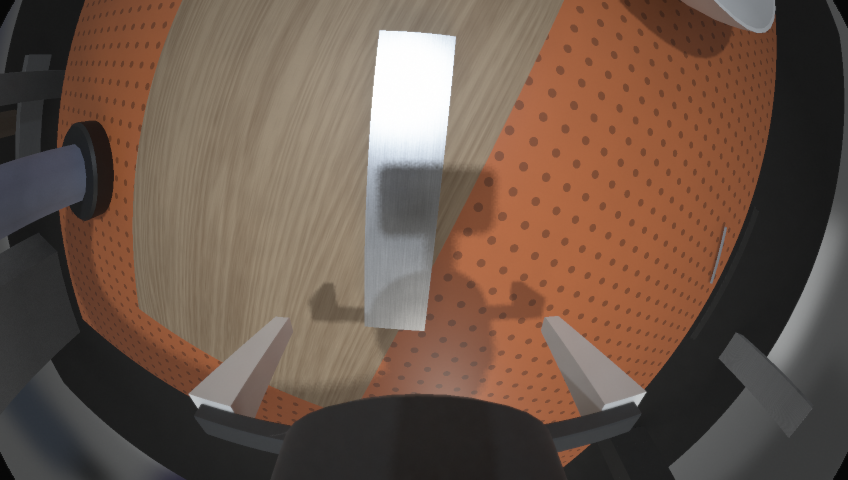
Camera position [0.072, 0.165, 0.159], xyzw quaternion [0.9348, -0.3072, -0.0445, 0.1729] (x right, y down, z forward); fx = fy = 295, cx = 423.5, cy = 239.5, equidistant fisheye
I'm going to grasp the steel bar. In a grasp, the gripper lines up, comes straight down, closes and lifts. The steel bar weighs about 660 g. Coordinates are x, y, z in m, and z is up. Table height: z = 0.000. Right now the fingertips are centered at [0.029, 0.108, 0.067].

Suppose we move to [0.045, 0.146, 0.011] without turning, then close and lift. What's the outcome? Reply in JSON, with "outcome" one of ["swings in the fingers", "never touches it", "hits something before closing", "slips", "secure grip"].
{"outcome": "secure grip"}

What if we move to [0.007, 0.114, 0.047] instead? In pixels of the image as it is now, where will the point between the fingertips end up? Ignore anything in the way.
[371, 316]

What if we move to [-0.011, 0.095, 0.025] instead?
[374, 331]

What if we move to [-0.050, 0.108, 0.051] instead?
[302, 373]

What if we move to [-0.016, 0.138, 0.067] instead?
[287, 329]
